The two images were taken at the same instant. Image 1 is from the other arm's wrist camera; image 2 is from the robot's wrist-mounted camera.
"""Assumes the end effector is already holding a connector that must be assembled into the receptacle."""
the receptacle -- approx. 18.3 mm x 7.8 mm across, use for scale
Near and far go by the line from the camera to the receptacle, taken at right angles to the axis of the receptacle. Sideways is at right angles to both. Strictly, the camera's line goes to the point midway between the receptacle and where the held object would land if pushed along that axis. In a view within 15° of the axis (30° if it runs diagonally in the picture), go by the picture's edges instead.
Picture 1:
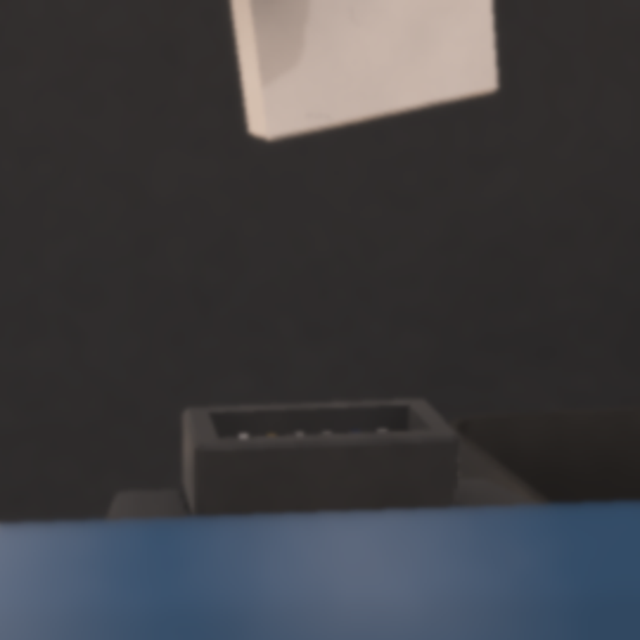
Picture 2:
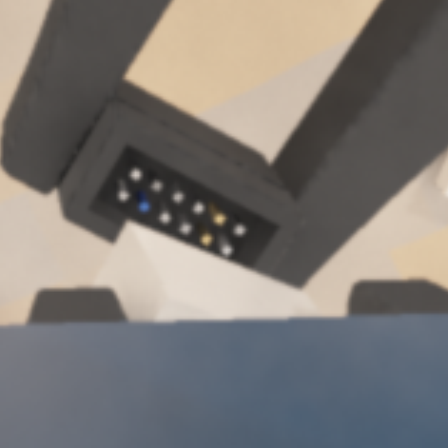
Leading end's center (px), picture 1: (369, 114)
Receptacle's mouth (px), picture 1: (316, 420)
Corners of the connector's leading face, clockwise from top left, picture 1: (249, 135), (464, 88), (497, 91), (268, 141)
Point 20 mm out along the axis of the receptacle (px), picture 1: (326, 186)
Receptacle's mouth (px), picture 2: (183, 217)
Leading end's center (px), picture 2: (195, 293)
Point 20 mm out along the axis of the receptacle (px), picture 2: (214, 288)
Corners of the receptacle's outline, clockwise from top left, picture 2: (126, 143), (280, 226), (238, 289), (87, 209)
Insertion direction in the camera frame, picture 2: [0.00, -0.43, 0.90]
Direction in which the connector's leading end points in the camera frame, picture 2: [-0.13, -0.51, 0.85]
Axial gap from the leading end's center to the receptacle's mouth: 2.55 cm
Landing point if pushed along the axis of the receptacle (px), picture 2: (159, 202)
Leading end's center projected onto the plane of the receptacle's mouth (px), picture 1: (352, 420)
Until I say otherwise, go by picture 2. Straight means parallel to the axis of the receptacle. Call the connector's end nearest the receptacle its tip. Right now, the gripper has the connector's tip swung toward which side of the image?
Left
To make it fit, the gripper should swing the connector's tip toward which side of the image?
Right
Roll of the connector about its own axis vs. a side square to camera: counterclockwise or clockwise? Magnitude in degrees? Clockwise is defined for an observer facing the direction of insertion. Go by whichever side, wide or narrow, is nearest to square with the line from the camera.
Counterclockwise, 32°
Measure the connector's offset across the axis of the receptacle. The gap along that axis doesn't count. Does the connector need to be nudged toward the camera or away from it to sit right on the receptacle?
Away from it
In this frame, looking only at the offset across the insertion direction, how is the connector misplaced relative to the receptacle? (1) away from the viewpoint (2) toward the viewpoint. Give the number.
2
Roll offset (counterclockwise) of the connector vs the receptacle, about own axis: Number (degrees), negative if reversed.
3
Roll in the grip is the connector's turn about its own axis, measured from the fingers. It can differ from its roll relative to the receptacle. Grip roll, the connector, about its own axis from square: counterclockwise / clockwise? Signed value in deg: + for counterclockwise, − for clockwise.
-27
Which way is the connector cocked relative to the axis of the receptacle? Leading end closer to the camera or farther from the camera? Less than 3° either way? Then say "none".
Closer
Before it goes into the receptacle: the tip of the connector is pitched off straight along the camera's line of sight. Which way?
Toward the lens
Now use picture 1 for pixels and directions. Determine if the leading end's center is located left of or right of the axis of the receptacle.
Right
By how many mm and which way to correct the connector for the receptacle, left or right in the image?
3.1 mm left
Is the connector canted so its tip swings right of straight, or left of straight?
Right
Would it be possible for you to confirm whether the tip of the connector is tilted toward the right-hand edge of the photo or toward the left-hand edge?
It is tilted toward the right-hand edge.
